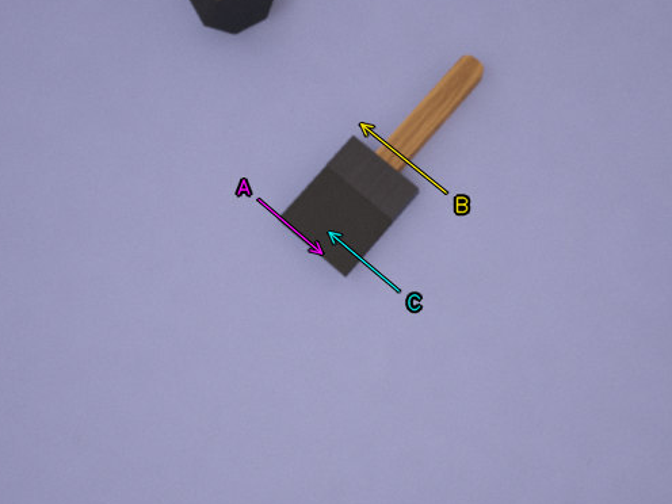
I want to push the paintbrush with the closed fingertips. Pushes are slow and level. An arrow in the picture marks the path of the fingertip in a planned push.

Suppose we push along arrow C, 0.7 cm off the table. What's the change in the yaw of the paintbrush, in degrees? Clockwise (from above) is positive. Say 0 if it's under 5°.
20
